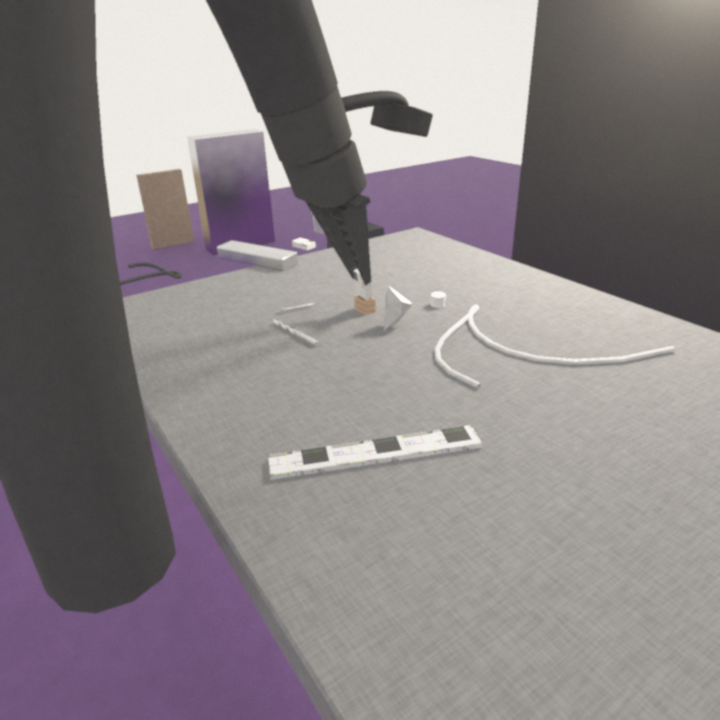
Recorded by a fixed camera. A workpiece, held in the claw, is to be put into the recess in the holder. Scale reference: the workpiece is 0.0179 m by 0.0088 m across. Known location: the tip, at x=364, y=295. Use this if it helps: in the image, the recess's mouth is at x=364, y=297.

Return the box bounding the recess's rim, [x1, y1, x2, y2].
[356, 293, 372, 300]
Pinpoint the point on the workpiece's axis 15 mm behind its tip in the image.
x=363, y=285
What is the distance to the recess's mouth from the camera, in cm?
66.4 cm
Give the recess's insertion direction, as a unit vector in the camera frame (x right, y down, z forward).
[0.03, 0.87, 0.49]
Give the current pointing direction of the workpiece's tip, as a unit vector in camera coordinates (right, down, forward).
[0.13, 0.71, 0.70]
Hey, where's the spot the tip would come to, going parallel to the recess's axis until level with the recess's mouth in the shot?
x=365, y=297
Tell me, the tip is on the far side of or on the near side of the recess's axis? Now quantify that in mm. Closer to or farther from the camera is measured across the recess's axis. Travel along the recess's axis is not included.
Hard to tell from this view: probably between 3.0 mm to the near side and 10.0 mm to the far side. I'd look again from closer, or from another side.
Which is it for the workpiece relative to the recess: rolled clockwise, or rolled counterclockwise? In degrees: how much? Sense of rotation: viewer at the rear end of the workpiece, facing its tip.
Can't tell exactly from this view: somewhere between 20° clockwise and 11° counterclockwise. I'd look again from closer, or from another side.
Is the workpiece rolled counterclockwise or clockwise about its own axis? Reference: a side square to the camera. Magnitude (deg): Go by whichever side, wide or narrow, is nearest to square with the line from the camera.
Can't tell exactly from this view: somewhere between 24° counterclockwise and 54° counterclockwise. A closer look or another angle would help.
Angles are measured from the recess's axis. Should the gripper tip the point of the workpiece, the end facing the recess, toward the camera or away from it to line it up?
Toward the camera
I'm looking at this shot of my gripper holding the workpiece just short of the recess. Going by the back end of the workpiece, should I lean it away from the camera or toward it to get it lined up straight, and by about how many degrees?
Away from the camera, 15°
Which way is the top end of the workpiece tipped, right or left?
It's tipped left.
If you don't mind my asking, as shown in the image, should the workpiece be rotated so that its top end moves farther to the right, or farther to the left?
Its top end should move 6° farther to the right.
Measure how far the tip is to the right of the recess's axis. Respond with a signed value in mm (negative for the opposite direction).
0.4
